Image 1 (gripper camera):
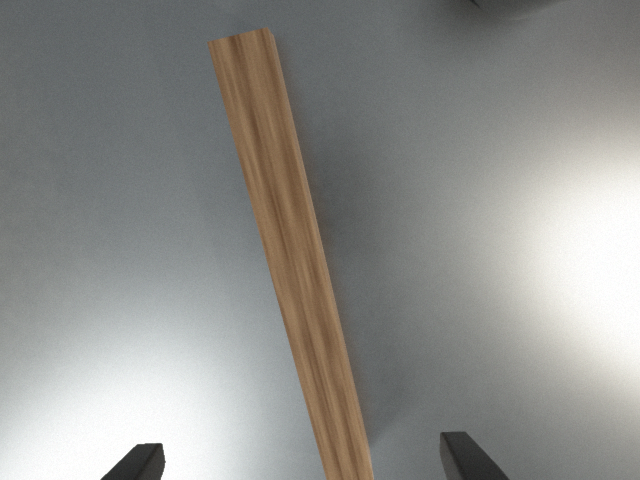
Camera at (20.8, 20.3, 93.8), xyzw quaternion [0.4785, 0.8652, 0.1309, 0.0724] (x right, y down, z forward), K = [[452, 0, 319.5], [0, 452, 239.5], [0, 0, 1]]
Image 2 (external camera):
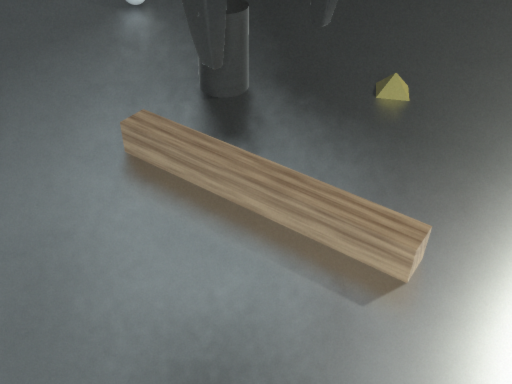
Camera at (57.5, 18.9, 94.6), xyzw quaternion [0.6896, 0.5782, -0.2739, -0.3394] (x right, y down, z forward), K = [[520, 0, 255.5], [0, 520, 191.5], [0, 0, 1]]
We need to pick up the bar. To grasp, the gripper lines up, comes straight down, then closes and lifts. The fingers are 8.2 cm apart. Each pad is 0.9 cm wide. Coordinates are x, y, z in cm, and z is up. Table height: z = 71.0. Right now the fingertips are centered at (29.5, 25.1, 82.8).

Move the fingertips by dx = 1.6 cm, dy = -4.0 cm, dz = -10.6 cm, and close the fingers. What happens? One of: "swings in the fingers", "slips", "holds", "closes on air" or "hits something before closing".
hits something before closing

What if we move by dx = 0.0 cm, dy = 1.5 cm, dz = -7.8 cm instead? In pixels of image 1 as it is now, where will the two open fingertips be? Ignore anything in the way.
(248, 342) and (423, 335)

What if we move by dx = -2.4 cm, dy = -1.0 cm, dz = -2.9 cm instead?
(196, 326) and (436, 317)

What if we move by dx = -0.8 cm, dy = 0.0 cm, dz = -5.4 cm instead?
(216, 340) and (417, 331)

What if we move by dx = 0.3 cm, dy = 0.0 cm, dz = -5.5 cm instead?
(205, 358) and (402, 350)

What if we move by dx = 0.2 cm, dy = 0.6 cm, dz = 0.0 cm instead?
(178, 465) and (450, 455)

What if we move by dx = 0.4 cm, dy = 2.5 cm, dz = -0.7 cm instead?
(236, 479) and (489, 470)
